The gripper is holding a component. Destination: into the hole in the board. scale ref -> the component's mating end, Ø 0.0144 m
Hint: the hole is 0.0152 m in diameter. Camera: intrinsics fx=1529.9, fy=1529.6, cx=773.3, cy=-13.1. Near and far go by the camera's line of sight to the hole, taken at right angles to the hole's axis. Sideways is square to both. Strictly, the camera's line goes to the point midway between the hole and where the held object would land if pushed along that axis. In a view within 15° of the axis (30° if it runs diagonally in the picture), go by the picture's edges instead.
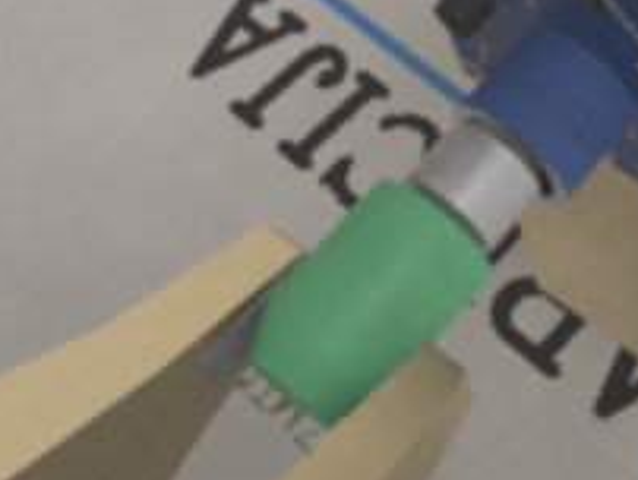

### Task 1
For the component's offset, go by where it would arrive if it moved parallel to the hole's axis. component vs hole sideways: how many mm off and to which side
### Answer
1.1 mm, left
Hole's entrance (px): (509, 157)
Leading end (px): (507, 148)
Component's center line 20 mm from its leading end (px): (402, 265)
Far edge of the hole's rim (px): (498, 169)
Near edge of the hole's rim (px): (520, 145)
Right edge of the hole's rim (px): (552, 195)
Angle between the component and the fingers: 0°
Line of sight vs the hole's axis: 74°

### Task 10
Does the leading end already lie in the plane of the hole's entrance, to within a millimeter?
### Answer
Yes
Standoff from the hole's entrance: 0.2 mm
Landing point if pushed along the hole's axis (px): (507, 147)
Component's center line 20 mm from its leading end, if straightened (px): (402, 265)
